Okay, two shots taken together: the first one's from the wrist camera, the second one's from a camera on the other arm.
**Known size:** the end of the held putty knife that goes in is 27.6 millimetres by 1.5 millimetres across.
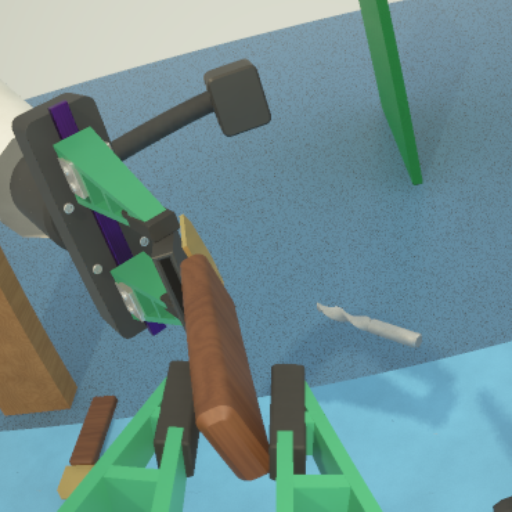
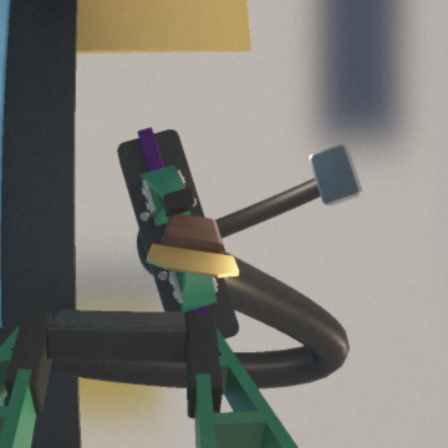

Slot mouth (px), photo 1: (179, 294)
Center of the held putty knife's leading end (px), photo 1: (200, 239)
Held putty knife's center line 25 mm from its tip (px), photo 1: (205, 272)
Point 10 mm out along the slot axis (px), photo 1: (179, 309)
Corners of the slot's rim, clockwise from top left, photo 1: (159, 261), (169, 258), (198, 324), (189, 327)
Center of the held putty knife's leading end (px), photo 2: (192, 272)
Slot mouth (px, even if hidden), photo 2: (122, 324)
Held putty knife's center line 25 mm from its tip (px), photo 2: (192, 256)
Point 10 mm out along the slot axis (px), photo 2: (124, 317)
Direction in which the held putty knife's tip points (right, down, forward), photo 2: [-0.04, -0.03, -1.00]
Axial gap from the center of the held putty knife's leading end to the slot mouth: 2.0 mm
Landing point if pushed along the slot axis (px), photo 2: (192, 273)
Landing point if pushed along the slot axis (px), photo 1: (199, 236)
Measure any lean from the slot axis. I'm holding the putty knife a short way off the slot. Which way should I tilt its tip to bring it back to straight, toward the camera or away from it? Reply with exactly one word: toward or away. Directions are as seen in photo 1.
toward
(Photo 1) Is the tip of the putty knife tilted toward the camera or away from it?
away
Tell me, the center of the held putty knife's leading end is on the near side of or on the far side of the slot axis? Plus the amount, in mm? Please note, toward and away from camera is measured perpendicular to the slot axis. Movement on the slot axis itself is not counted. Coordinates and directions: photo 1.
23.6 mm to the near side
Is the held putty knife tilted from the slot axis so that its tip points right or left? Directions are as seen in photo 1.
Left
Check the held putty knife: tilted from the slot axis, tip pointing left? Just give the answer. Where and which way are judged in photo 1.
Yes
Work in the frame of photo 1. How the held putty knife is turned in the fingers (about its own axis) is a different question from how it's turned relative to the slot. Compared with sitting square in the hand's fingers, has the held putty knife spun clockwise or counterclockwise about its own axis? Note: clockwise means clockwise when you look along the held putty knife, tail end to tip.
Counterclockwise
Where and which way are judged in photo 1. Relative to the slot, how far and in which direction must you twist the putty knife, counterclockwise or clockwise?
Twist it 9° clockwise.
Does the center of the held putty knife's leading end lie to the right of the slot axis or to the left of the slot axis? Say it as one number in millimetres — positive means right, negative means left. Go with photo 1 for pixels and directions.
7.3
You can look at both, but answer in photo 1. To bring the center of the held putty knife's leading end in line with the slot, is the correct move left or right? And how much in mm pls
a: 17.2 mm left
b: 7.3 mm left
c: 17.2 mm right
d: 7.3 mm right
b
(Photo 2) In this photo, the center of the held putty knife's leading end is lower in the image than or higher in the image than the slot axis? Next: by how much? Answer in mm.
14.9 mm higher
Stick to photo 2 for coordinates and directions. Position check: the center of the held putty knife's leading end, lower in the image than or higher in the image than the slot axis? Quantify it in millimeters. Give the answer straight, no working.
14.9 mm higher
